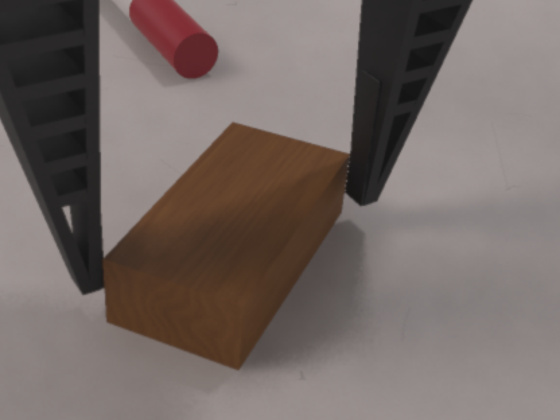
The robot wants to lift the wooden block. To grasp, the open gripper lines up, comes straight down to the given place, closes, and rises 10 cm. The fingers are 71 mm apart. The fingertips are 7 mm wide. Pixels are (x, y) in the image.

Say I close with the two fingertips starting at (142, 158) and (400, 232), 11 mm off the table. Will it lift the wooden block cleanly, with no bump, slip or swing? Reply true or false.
true
